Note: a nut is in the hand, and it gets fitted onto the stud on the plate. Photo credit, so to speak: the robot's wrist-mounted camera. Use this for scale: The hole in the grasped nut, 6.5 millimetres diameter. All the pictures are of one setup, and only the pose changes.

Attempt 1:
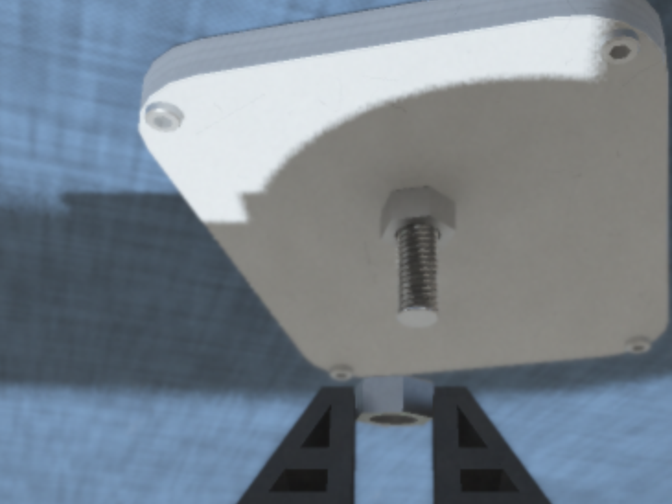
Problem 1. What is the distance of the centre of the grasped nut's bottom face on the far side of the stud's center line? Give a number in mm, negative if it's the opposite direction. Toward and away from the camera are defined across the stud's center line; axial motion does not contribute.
0.5
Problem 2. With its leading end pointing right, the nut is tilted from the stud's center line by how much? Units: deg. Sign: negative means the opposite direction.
1
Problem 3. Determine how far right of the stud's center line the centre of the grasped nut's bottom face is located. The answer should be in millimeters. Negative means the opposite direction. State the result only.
-3.2
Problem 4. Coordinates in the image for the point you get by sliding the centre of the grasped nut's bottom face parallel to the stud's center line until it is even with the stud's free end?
(394, 320)
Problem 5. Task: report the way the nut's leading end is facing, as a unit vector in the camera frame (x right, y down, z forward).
[0.03, -0.98, 0.21]

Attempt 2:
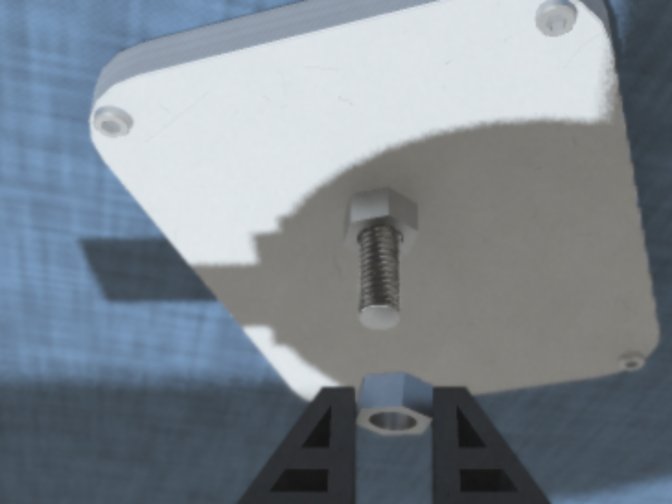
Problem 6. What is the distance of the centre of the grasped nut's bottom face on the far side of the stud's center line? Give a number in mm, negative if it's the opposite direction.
5.1
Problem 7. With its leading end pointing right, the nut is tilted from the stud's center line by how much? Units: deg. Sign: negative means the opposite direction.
4
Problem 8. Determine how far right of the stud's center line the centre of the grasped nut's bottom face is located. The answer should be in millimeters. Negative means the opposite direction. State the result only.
2.2
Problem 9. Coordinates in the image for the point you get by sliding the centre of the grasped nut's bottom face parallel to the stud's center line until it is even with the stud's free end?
(395, 338)
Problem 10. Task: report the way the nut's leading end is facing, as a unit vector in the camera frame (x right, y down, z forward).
[0.07, -0.92, 0.39]

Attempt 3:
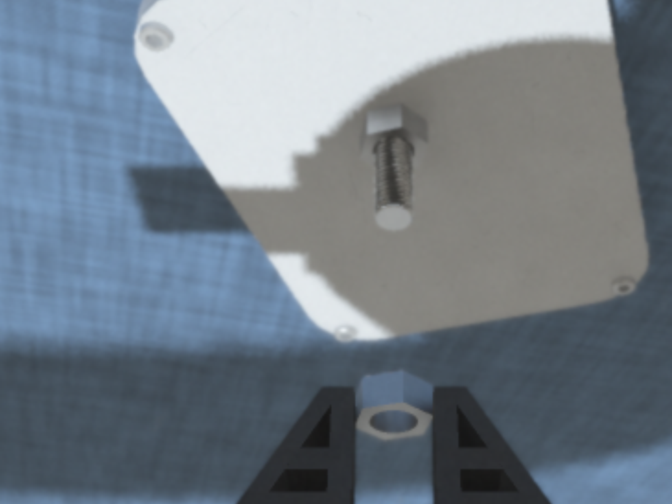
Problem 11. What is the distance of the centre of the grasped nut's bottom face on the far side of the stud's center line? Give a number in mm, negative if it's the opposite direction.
0.0
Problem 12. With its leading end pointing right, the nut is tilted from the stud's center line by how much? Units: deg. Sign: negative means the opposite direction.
0
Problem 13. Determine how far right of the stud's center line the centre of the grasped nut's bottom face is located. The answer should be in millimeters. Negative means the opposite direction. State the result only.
0.0
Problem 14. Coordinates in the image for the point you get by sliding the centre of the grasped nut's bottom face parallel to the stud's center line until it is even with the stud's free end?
(393, 219)
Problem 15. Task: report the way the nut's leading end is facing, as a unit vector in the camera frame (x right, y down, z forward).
[0.00, -0.88, 0.48]

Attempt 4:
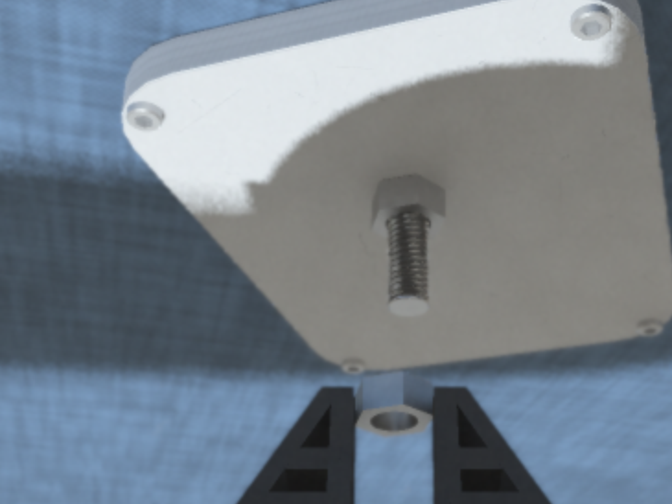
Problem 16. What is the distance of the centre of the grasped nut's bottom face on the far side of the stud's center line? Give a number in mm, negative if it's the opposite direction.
2.2
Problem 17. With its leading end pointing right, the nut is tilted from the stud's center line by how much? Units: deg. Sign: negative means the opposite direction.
-1
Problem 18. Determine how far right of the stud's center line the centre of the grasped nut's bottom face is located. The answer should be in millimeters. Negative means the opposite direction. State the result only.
-2.1
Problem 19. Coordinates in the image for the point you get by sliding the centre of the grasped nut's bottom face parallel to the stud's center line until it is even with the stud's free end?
(393, 315)
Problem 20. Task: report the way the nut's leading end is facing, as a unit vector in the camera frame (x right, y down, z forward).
[-0.01, -0.91, 0.41]
